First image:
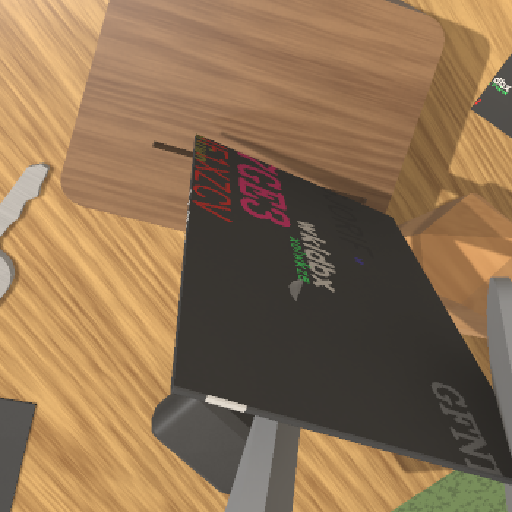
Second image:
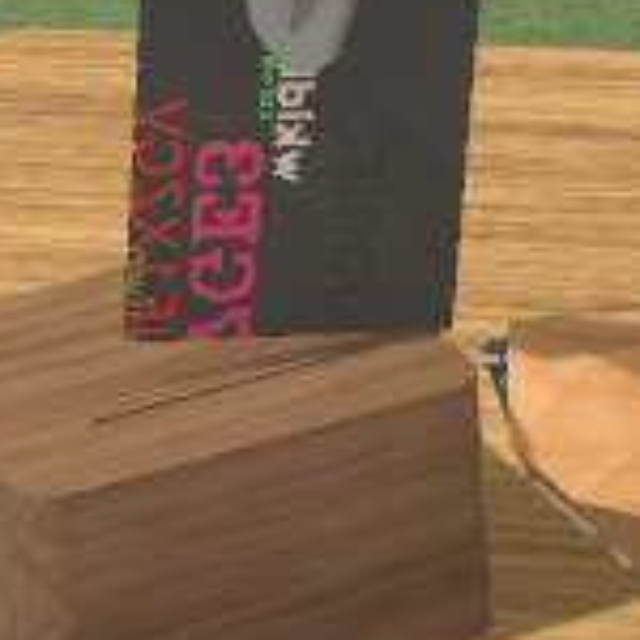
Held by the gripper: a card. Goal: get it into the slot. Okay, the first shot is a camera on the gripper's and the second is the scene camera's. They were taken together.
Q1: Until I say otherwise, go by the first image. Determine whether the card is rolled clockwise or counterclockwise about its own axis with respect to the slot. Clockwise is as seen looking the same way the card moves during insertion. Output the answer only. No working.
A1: Clockwise

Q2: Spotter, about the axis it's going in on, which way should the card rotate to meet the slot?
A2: Counterclockwise

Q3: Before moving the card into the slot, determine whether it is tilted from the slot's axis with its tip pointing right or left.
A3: Left

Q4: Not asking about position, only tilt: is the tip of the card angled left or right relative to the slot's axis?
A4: Left

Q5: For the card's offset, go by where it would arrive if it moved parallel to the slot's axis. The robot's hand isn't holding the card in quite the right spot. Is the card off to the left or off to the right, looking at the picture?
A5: It's off to the right.

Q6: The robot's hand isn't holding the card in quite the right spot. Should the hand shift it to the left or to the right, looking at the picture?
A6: It should shift it to the left.

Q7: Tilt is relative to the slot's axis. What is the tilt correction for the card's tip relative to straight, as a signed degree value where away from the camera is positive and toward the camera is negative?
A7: +1.7°

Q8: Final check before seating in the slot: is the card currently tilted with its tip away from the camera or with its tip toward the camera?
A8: It is tilted with its tip 1.7° toward the camera.

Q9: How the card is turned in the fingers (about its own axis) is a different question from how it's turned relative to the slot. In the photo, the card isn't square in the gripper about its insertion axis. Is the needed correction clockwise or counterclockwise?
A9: Counterclockwise
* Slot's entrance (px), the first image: [263, 173]
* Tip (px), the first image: [299, 178]
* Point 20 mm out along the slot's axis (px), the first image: [256, 203]
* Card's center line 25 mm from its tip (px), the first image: [313, 224]
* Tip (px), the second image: [289, 335]
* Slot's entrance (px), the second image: [249, 380]
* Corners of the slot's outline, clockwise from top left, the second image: [93, 420], [397, 338], [401, 341], [97, 424]
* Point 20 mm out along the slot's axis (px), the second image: [239, 267]
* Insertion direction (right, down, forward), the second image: [0.06, 0.88, 0.47]
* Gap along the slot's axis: 4.6 mm
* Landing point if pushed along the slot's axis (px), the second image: [291, 360]
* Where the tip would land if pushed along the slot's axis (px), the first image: [299, 172]
